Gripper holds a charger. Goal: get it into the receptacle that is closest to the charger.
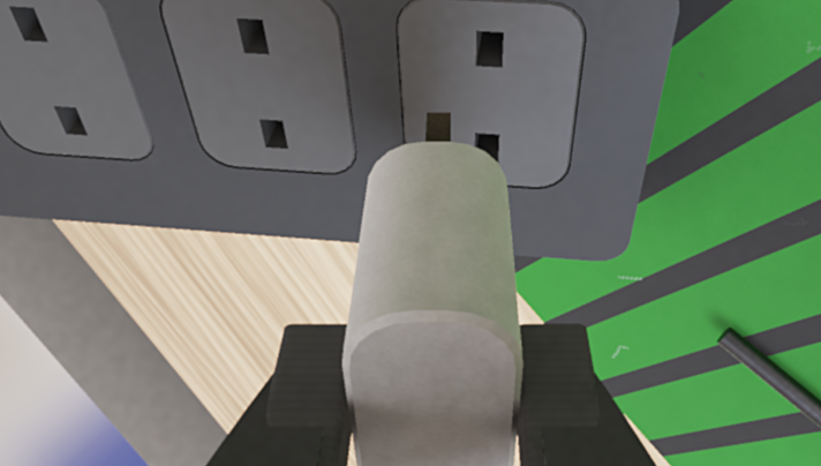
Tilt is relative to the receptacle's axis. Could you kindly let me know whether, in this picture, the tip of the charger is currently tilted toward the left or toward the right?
The tip is tilted toward the left.

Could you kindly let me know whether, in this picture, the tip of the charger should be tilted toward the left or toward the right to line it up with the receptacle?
The tip should be tilted toward the right.

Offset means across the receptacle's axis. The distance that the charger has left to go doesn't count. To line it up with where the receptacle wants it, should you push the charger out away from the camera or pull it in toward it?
Pull in

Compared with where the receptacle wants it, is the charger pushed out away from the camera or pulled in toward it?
Pushed out

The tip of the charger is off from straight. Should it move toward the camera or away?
toward

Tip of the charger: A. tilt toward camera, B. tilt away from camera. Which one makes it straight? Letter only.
A

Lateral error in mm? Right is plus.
-6.3 mm
